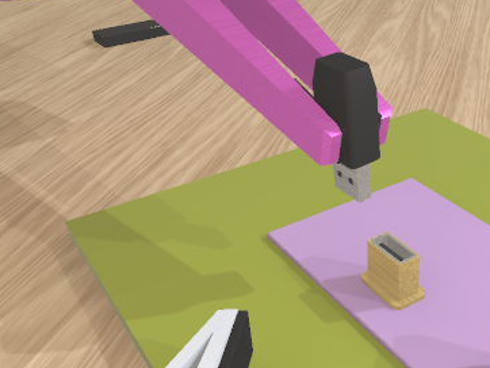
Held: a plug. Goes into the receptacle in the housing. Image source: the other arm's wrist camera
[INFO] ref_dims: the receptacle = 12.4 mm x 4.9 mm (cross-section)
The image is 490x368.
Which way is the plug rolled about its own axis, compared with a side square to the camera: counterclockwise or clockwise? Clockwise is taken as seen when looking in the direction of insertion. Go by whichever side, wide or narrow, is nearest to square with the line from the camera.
counterclockwise
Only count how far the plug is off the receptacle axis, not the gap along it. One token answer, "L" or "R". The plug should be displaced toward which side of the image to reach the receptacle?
R
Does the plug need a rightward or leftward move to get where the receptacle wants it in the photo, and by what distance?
Rightward, 11.3 mm
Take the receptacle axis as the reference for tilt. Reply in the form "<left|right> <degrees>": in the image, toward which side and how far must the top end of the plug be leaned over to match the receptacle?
right 3
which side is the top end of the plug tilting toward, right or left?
left
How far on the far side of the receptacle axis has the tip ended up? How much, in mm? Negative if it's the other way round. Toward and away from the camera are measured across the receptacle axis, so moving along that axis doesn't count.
12.7
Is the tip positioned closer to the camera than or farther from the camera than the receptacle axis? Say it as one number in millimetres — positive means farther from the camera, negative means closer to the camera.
12.7
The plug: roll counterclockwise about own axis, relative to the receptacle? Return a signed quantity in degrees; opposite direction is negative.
1
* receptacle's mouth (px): (393, 247)
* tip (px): (353, 192)
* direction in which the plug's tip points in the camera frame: [0.05, 0.78, 0.63]
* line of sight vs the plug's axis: 58°
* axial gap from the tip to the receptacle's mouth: 10.7 mm
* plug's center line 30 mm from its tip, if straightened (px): (350, 89)
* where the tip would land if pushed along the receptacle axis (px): (354, 223)
